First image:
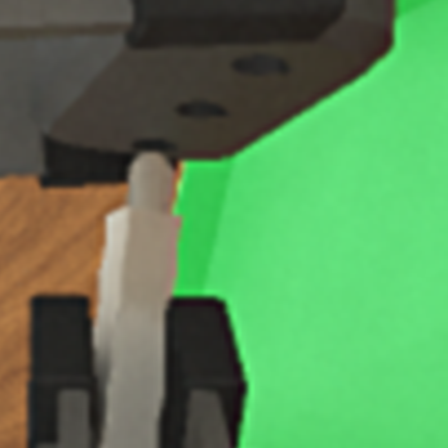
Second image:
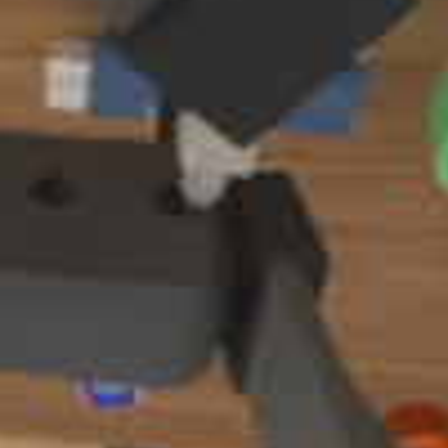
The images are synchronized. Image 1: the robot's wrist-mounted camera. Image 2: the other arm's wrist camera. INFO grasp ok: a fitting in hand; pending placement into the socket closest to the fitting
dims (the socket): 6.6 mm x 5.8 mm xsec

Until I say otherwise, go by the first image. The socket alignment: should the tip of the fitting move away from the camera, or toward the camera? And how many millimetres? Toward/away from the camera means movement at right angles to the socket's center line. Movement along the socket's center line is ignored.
2.9 mm toward

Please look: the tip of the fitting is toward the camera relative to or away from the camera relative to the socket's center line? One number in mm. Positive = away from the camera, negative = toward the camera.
2.9

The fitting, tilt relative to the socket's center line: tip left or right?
Right

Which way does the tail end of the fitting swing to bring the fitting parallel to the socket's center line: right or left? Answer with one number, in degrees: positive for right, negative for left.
3

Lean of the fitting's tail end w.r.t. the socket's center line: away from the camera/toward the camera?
Away

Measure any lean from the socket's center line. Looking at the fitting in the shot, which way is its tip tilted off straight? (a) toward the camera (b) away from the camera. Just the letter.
a
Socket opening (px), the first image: (153, 145)
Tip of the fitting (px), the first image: (151, 155)
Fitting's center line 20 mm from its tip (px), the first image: (134, 303)
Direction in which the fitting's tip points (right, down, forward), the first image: [0.11, -0.99, 0.06]
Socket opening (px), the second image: (176, 201)
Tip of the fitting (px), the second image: (198, 196)
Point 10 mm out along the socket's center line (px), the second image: (187, 139)
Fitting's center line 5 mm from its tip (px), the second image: (208, 167)
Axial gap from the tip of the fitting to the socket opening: 0.4 mm
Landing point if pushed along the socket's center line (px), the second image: (198, 199)
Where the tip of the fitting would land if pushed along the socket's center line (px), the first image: (151, 152)
